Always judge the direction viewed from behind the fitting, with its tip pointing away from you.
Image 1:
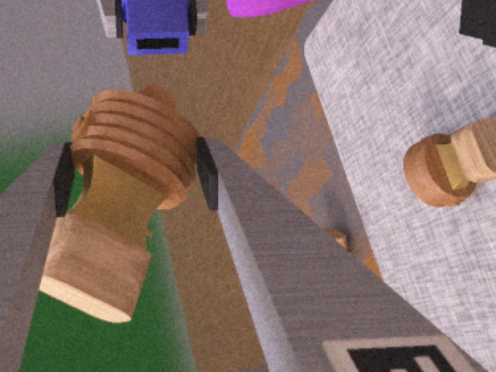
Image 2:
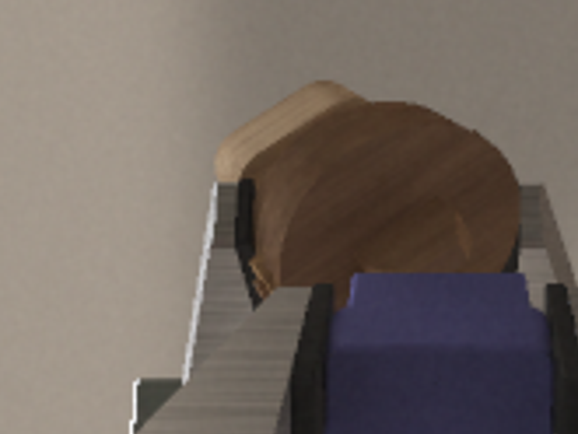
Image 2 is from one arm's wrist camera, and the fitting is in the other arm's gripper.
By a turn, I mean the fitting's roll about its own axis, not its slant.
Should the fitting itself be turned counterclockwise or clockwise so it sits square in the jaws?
counterclockwise

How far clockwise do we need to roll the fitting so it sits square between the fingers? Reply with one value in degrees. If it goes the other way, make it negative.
-29

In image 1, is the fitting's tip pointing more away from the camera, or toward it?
away
